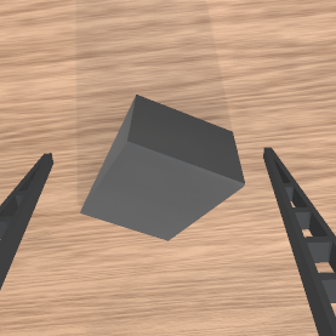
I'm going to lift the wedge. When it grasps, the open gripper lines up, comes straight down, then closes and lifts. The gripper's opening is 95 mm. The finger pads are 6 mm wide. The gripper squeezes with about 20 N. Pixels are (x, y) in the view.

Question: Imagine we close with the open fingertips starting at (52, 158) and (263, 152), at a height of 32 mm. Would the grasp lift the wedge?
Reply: No.
